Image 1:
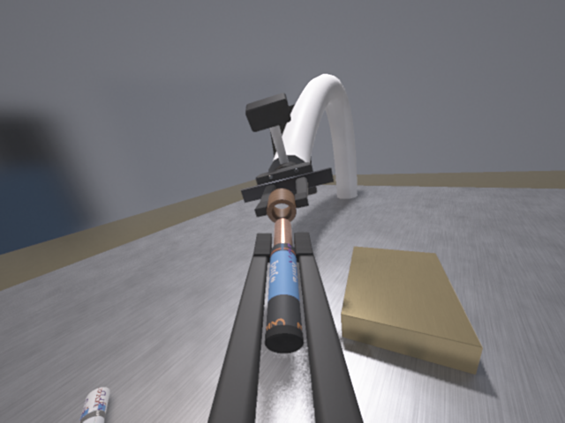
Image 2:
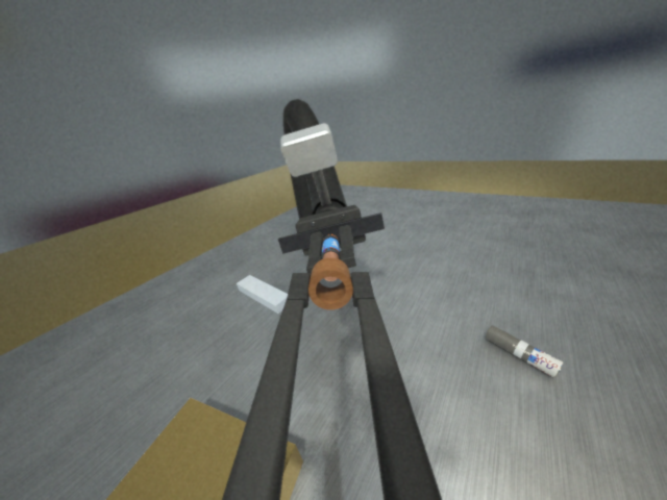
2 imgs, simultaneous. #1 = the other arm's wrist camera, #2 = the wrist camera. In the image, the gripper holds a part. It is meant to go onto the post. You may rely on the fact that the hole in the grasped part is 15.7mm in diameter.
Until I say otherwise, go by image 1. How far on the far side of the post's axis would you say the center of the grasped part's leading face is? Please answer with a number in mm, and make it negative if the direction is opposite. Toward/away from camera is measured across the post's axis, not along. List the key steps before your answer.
Image 1: leading end at x=281, y=212, post at x=282, y=224
Image 2: leading end at x=330, y=275, post at x=330, y=273
Let g be the gap along the axis, d the offset away from image 1's camera, and s the offset to the right in image 1
s ≈ -0.8 mm
In image 1 it looks 9.5 mm out along the axis: 0.58 g - 0.82 d = 9.5
In image 2 it looks 1.3 mm out along the axis: 0.4 g + 0.89 d + 0.24 s = 1.3
Solving: g = 11.5 mm, d = -3.5 mm
Final answer: -3.5
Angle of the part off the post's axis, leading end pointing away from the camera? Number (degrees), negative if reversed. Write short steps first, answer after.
Leading end at x=281, y=212
10 mm back along its center line: x=281, y=206
If it were straight, that would be at x=281, y=206
The difference has a component of 0.0 px toward the camera
At about 1.06 px/mm, that's 0.0 / 1.06 = 0.0 mm
Its tail end leans asin(0.0 / 10) = 0° that way
Final answer: 0
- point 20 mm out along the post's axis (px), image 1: x=282, y=210
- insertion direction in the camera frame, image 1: [0.01, 0.52, -0.85]
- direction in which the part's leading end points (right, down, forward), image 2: [-0.01, -0.30, 0.95]
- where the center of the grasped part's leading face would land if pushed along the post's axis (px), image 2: x=330, y=268
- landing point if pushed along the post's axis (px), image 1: x=281, y=220
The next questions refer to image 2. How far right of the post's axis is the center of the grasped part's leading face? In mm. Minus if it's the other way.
-0.2
